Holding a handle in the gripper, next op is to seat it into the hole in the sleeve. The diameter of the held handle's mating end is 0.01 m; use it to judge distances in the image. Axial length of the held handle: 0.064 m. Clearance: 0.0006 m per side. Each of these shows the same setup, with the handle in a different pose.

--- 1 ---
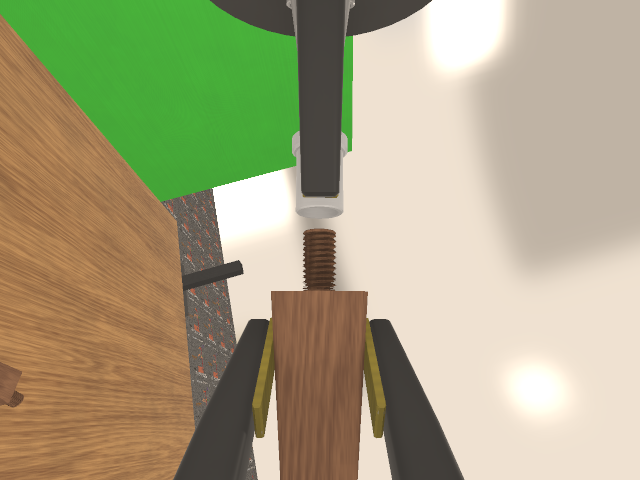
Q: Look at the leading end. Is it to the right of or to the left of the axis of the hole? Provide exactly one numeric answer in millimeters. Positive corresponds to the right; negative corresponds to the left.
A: 0.0
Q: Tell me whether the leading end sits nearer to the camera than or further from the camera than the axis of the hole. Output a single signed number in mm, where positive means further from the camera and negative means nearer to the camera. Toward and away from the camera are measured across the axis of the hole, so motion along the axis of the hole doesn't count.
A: 0.0
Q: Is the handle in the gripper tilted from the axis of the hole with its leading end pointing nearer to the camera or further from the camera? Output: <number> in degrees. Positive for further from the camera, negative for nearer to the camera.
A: 0
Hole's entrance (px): [319, 213]
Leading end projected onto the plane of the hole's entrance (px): [319, 213]

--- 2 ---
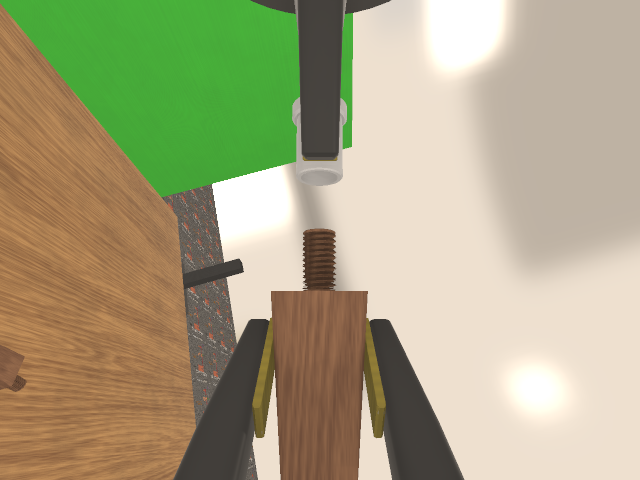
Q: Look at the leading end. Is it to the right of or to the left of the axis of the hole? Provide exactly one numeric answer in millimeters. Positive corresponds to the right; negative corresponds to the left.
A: 0.0
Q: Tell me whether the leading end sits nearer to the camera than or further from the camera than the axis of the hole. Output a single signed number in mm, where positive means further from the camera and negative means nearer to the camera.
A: 0.0
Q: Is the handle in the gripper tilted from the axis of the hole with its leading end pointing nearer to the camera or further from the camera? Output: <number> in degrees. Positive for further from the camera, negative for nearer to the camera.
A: 0
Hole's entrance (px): [319, 178]
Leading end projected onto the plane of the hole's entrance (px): [319, 178]

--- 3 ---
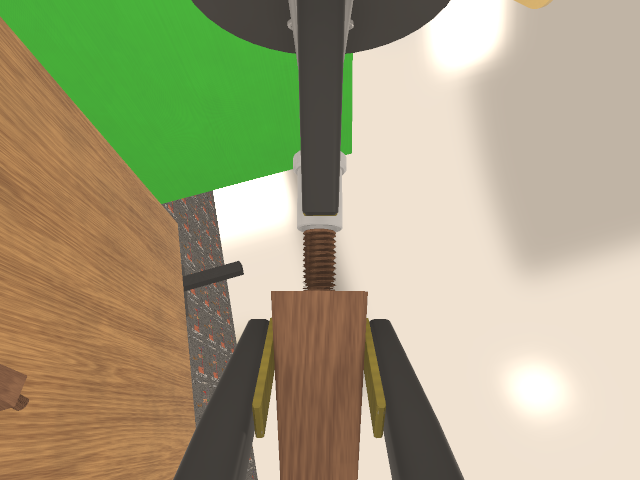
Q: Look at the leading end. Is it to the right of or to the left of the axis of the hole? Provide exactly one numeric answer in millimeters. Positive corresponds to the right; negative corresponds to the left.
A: 0.0
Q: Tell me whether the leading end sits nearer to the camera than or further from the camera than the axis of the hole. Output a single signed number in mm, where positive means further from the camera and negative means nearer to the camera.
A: -5.3
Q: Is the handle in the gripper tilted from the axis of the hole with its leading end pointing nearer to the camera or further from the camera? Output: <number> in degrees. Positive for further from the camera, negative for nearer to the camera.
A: 0
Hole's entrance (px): [319, 229]
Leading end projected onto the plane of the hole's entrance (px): [319, 225]

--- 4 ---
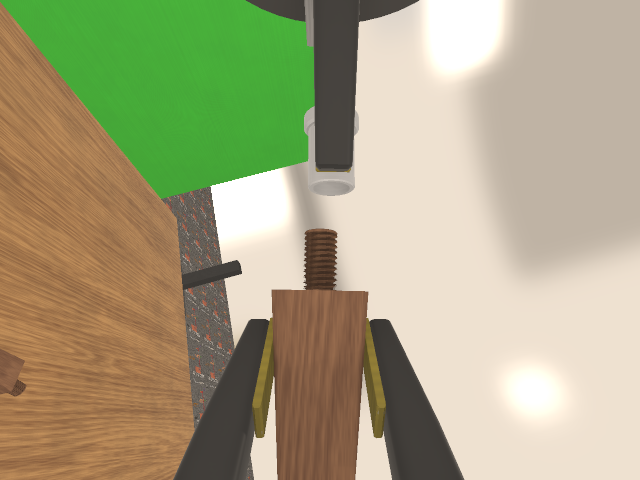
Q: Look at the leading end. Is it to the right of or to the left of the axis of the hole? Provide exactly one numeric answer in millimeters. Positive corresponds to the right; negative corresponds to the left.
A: -3.0
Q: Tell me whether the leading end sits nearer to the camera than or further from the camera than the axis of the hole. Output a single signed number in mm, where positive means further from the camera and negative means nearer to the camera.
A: 0.1
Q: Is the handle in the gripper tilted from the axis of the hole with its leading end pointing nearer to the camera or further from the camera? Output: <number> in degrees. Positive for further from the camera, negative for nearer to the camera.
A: 1
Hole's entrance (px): [331, 188]
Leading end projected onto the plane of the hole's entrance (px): [321, 188]

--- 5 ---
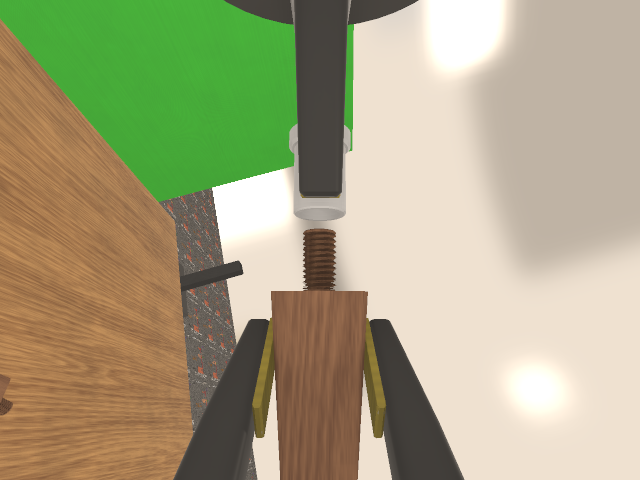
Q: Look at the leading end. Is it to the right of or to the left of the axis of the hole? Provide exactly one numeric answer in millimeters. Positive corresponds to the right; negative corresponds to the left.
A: -0.1
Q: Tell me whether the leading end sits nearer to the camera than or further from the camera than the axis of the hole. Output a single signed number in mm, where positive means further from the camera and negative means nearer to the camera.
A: 9.4
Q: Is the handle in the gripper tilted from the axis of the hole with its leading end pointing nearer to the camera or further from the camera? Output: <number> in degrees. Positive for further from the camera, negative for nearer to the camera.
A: 0
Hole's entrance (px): [319, 214]
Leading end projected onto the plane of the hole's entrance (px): [319, 223]

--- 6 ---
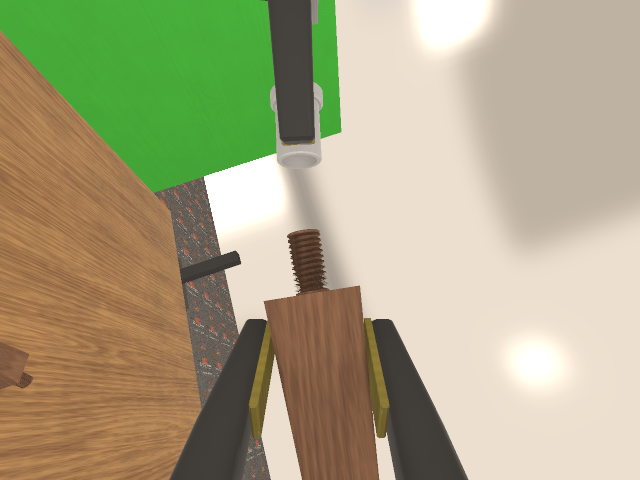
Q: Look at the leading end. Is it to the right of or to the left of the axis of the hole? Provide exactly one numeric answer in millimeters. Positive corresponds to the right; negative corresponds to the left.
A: 0.2
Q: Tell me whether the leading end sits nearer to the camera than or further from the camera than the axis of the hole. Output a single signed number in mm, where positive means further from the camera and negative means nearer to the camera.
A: -5.5
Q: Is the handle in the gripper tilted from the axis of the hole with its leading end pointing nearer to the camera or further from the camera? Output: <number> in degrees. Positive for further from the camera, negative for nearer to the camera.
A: 1
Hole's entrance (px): [299, 161]
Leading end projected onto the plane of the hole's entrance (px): [299, 154]

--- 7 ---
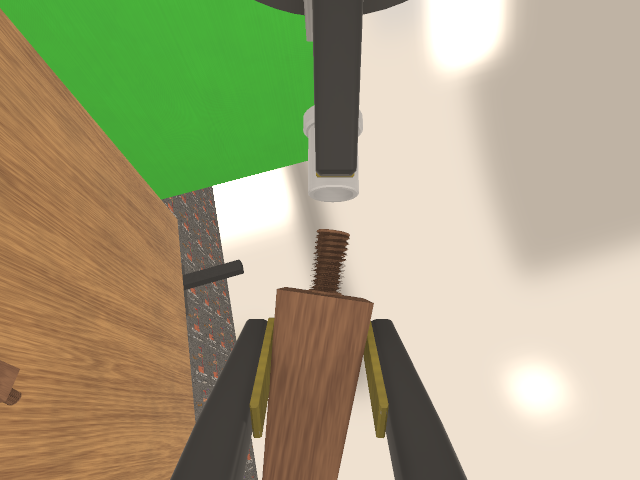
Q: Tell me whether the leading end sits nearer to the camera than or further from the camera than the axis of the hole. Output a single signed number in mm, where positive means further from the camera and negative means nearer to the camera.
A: 5.0
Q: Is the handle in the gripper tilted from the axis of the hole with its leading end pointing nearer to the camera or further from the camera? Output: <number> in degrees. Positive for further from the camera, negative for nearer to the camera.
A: -5
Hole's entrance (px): [333, 195]
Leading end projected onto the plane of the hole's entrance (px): [333, 200]

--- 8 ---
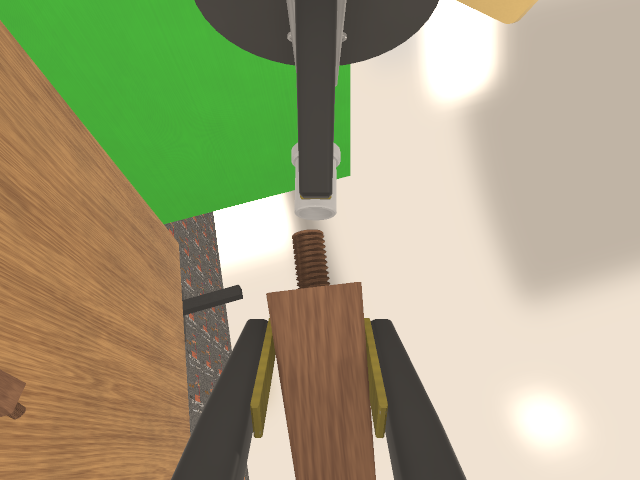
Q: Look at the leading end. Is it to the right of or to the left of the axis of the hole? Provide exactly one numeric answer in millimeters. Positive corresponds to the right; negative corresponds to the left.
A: -2.5
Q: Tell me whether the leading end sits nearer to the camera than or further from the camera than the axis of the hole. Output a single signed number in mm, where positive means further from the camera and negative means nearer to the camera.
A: -10.0
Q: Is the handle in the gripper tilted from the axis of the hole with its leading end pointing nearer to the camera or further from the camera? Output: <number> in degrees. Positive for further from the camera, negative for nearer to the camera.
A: 1
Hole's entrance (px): [315, 213]
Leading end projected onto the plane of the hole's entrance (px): [308, 202]
